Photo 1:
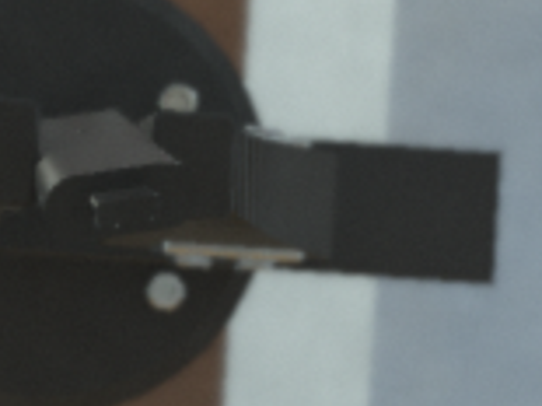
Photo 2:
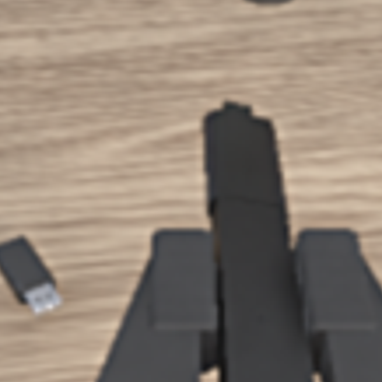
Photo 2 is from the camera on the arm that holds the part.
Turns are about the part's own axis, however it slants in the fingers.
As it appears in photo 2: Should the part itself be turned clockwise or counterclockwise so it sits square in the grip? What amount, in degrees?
13 degrees counterclockwise
